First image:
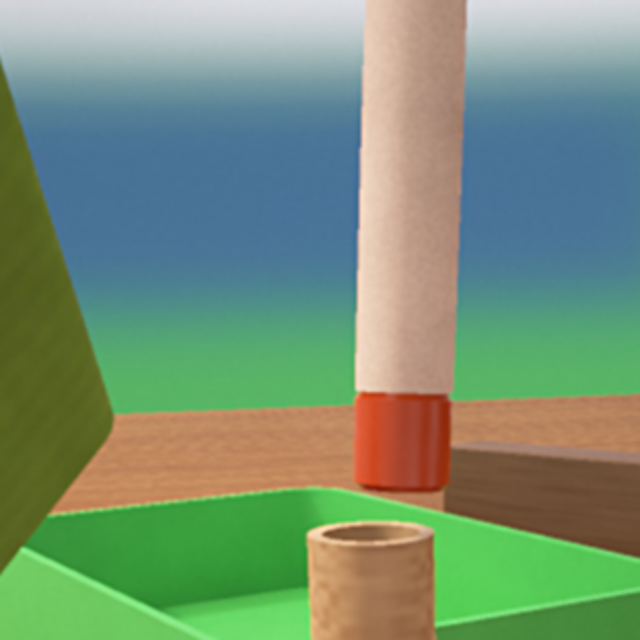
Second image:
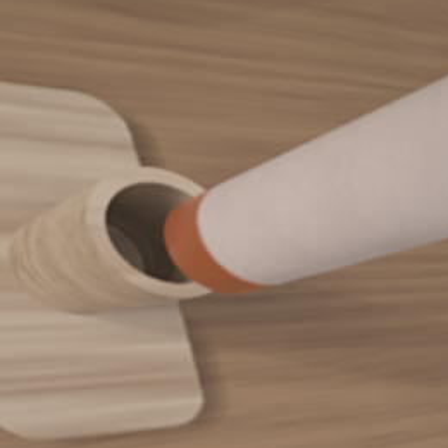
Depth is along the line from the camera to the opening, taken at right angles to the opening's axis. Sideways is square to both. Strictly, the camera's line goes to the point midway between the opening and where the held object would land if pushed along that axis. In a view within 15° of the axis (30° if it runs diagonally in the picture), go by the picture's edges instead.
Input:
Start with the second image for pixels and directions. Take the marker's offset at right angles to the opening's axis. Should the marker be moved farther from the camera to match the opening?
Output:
No

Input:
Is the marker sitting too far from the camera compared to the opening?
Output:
Yes

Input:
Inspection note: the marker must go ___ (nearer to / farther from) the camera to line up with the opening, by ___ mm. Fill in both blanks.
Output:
Nearer to, 3.0 mm

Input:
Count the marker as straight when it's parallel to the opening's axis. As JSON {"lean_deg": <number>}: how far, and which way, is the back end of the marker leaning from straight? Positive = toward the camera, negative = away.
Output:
{"lean_deg": -4}

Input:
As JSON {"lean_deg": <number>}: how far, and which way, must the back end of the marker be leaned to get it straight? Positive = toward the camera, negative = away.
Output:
{"lean_deg": 4}

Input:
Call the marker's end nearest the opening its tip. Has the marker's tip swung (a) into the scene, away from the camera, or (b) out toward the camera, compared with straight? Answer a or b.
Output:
b

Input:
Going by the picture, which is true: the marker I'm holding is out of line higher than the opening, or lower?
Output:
lower

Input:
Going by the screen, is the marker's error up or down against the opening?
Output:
The error is down on the screen.

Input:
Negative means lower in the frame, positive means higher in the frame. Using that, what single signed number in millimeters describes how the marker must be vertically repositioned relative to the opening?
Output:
+3.6 mm
